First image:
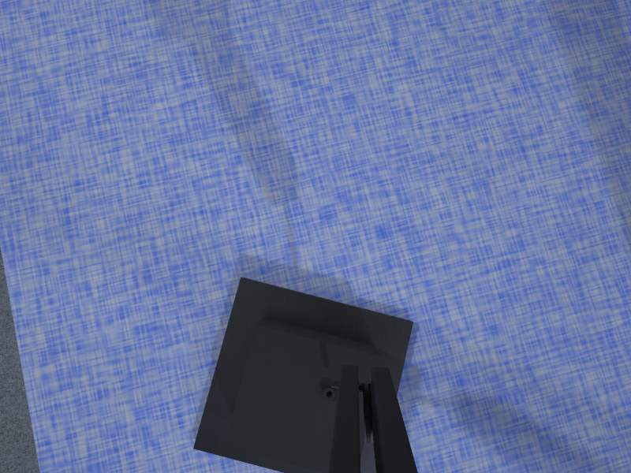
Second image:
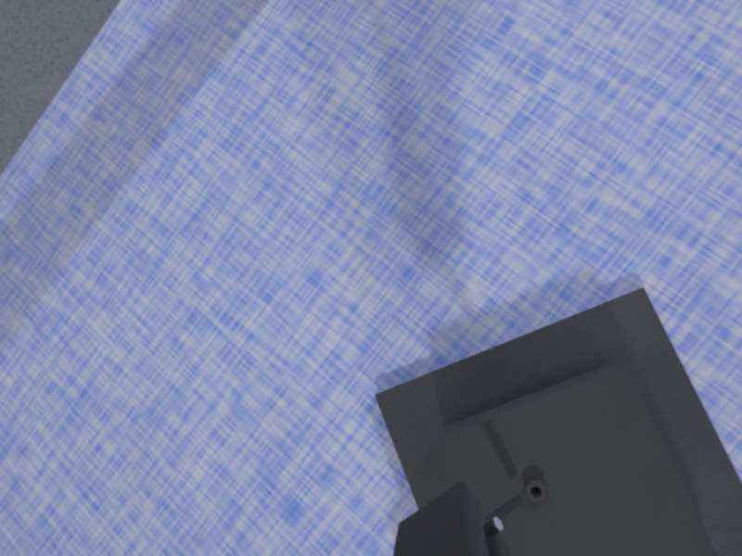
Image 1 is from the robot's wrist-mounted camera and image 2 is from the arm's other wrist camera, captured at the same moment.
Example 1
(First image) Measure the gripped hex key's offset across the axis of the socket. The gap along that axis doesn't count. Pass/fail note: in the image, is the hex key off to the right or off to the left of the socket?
Off to the right

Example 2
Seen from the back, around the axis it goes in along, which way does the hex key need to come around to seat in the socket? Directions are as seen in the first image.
Clockwise

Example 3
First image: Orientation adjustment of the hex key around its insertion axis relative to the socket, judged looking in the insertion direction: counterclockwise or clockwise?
clockwise

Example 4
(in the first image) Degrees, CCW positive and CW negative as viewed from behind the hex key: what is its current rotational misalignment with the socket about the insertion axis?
11.9°

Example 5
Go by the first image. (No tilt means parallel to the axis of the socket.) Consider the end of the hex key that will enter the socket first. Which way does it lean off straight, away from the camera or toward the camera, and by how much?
Away from the camera, 14.7°

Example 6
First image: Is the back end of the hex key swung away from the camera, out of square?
No

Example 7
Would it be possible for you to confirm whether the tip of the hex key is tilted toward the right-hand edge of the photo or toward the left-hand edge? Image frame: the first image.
It is tilted toward the left-hand edge.

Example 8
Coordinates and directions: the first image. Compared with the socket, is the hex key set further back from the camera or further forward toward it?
Further forward
